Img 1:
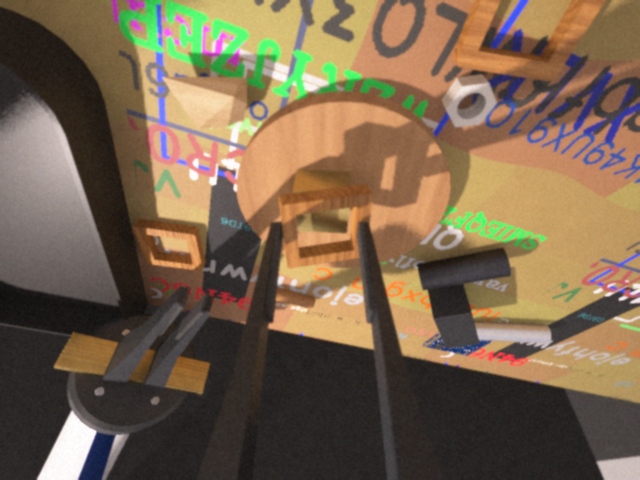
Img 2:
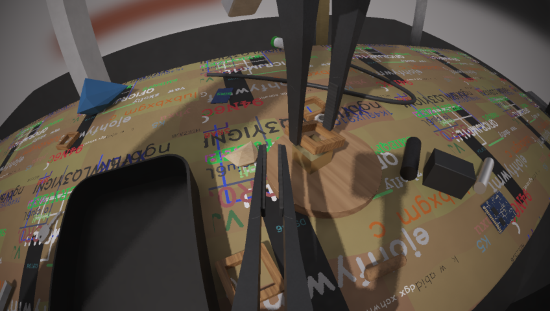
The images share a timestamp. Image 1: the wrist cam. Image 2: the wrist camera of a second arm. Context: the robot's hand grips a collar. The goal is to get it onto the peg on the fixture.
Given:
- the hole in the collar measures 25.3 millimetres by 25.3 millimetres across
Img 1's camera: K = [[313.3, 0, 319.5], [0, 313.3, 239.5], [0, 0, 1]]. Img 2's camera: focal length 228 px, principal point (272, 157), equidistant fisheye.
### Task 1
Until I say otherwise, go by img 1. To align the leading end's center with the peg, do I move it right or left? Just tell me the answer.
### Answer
left
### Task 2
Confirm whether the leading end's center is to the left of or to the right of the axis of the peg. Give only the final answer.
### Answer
right
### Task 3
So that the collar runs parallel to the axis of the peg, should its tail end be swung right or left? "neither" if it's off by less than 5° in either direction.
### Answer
left
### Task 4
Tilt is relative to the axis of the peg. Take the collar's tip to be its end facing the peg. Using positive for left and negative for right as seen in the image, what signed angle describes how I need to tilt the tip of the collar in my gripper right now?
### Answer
-15°
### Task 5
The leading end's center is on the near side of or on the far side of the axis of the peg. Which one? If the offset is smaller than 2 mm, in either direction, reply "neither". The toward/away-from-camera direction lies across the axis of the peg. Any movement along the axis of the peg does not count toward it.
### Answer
neither
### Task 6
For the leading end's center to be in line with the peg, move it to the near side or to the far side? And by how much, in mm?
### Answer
far side, 0.8 mm
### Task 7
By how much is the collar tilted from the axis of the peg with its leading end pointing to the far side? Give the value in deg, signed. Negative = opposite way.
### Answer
+4
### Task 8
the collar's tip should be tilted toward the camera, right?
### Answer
yes
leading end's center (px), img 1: (324, 223)
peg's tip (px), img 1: (321, 213)
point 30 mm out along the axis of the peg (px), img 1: (317, 266)
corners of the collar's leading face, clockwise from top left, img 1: (278, 194), (368, 183), (360, 246), (285, 257)
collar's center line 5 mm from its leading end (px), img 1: (326, 230)
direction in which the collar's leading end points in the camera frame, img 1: [-0.20, -0.69, 0.70]
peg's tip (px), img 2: (312, 146)
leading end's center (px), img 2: (314, 139)
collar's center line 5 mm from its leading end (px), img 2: (315, 134)
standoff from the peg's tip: 6.9 mm
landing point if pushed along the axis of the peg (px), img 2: (313, 145)
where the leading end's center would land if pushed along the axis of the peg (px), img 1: (324, 212)
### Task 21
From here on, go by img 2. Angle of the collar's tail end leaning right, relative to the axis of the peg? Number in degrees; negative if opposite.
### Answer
+8
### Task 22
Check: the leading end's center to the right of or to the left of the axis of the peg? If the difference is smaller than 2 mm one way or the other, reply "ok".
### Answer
ok
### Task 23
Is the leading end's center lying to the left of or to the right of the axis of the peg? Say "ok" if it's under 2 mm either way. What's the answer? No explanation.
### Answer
ok
